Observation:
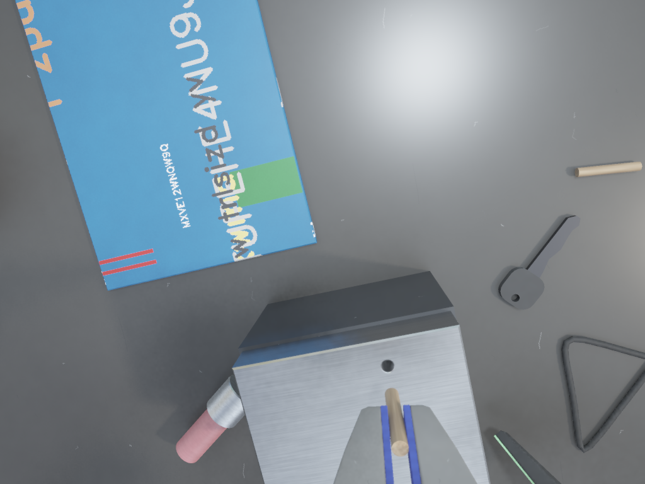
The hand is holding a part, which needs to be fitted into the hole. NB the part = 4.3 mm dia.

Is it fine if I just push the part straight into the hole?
Yes. It's lined up and straight, so push it straight in.
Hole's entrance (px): [387, 366]
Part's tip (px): [391, 394]
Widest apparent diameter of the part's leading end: 14 px
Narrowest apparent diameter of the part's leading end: 13 px
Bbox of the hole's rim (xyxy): [381, 360, 394, 372]
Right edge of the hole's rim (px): [394, 365]
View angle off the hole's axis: 25°
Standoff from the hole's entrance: 20 mm
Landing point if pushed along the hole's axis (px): [387, 366]
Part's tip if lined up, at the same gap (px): [391, 394]
